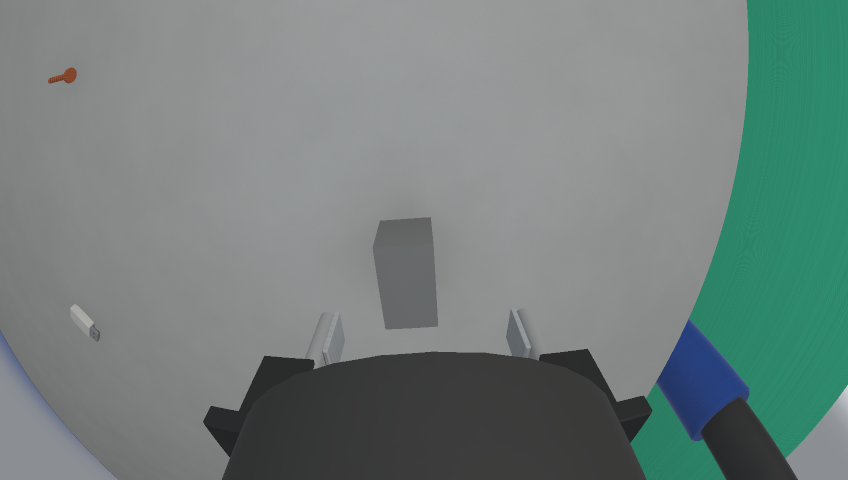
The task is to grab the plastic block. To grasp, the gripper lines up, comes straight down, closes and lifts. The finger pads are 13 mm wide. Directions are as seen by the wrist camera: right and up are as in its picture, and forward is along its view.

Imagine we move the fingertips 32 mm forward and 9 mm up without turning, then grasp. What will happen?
It's held firmly, and lifts cleanly.

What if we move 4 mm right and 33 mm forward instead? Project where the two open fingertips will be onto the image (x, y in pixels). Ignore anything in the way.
[368, 307] and [497, 304]

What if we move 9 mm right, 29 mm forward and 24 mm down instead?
[381, 361] and [509, 356]

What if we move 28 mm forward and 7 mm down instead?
[358, 326] and [491, 323]

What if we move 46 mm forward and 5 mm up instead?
[365, 291] and [484, 288]
